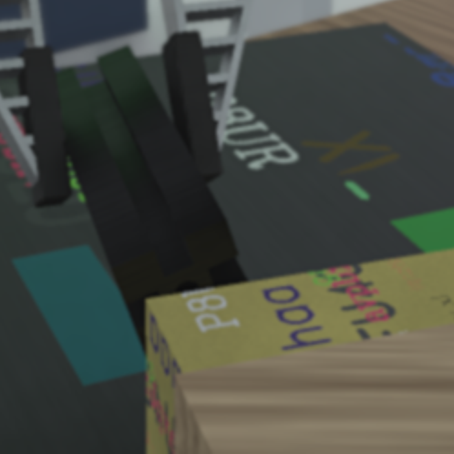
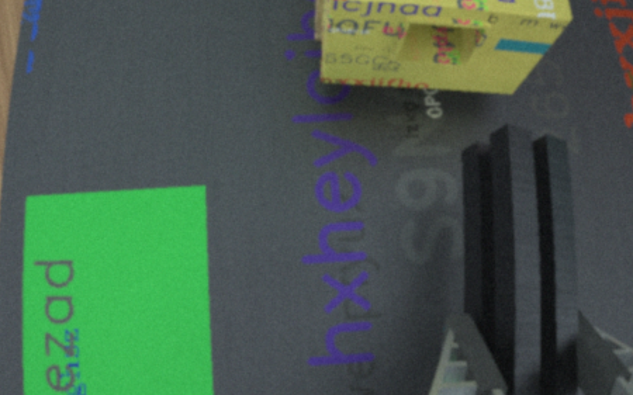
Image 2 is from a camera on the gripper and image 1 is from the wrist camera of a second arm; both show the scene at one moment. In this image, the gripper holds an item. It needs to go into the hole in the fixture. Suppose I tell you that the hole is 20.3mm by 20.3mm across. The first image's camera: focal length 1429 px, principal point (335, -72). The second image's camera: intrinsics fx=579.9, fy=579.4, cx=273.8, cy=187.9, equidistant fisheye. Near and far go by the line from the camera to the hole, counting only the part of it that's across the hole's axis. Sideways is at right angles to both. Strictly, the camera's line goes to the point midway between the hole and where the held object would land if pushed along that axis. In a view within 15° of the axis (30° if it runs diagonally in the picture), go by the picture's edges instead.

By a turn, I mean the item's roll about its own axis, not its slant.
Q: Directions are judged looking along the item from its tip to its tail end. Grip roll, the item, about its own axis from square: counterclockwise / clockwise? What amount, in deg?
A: 18.3° counterclockwise

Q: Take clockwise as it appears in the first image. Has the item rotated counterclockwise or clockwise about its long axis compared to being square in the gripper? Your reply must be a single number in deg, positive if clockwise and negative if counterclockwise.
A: -18.3

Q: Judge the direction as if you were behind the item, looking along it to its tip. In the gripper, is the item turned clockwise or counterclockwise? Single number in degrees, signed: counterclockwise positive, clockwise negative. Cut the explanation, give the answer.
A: -18.3
